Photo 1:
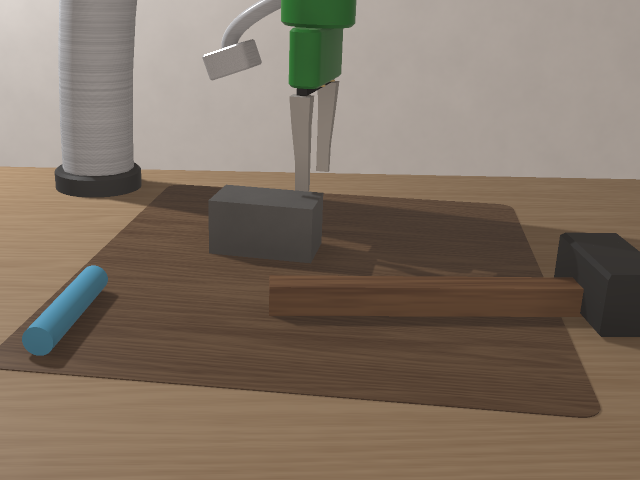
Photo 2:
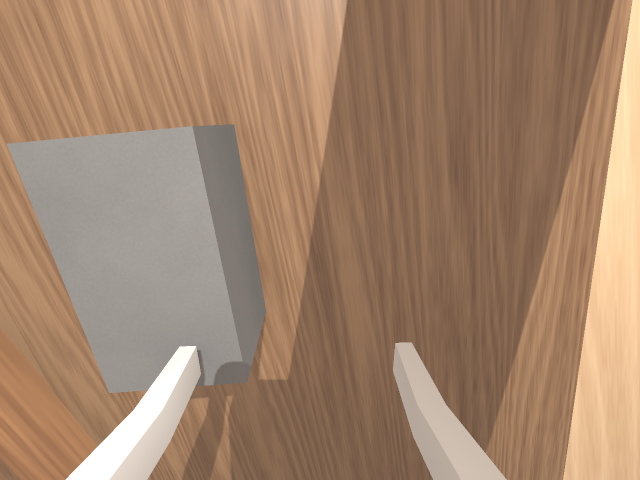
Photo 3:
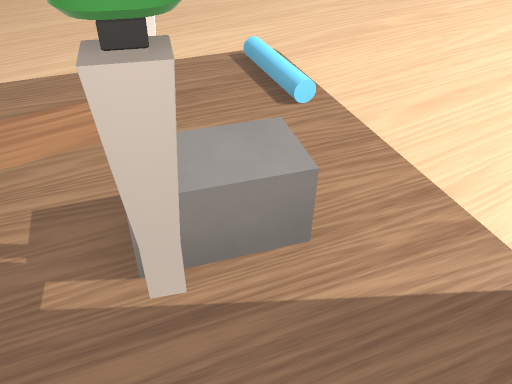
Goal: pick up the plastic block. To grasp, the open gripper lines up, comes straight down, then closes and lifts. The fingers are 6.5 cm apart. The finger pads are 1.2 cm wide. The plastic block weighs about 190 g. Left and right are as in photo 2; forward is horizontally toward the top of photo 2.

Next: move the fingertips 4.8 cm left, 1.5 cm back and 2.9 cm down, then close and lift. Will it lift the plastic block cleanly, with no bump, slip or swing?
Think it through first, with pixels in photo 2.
Open fingertips: (114, 341) and (264, 338)
Their height above the table: 2.3 cm
Way in: clear.
The fingers overlap it by 2.4 cm from their tips.
Width at the pads: 5.0 cm
Once gripped, the pads press on it head-on.
Weight: about 190 g
Center of mass: (174, 252), 4.2 cm horizontally from the middle of where it's gripped
The pads can hold that.
Answer: Yes.
